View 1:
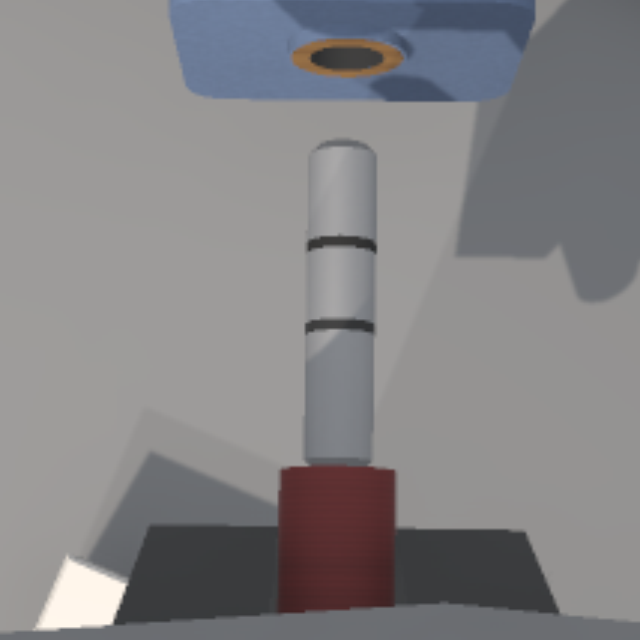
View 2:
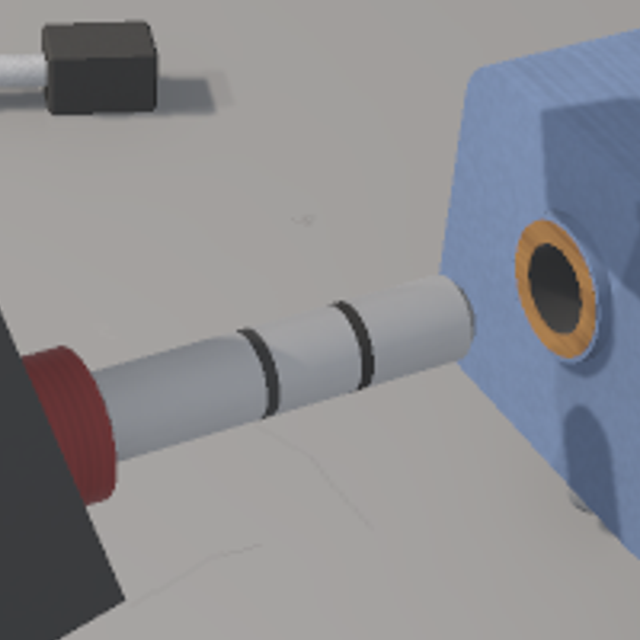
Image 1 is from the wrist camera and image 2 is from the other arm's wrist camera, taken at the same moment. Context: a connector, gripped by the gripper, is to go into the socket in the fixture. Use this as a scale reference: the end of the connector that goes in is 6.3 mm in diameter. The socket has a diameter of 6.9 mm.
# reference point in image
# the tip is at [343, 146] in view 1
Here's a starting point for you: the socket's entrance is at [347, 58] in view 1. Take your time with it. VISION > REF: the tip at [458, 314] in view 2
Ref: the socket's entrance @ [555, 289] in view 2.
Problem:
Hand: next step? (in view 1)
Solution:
It's lined up and straight, so push it straight in.
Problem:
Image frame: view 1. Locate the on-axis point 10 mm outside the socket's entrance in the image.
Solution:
[345, 165]
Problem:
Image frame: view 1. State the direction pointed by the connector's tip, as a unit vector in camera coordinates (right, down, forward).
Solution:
[0.02, -1.00, 0.02]
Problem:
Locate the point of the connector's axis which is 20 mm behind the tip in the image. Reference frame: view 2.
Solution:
[212, 385]
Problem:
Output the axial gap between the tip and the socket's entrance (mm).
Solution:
8.2
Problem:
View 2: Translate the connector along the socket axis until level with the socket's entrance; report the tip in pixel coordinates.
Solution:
[553, 287]
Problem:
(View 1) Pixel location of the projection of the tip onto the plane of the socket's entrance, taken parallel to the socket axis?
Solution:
[344, 58]
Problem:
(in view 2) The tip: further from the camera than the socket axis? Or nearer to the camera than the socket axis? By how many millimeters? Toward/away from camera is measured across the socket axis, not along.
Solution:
0.2 mm further
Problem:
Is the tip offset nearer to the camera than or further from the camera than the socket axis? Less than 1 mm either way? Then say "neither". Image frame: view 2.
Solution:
neither
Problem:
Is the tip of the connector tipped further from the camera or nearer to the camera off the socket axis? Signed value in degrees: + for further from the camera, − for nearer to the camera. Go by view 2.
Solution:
0
